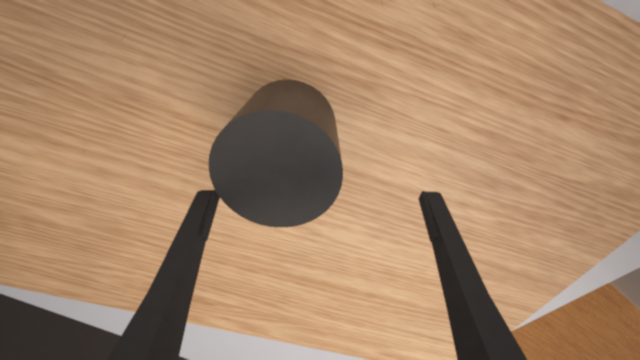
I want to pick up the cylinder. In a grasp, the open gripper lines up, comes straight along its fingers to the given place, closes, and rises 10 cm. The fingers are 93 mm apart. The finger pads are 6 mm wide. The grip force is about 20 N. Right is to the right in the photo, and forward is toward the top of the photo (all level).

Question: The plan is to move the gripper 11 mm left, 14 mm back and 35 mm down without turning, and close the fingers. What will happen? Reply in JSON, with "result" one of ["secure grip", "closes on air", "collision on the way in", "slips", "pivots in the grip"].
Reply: {"result": "closes on air"}

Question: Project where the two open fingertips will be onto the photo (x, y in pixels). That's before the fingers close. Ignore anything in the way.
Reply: (223, 180) and (379, 180)

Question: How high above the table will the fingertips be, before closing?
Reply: 7 mm
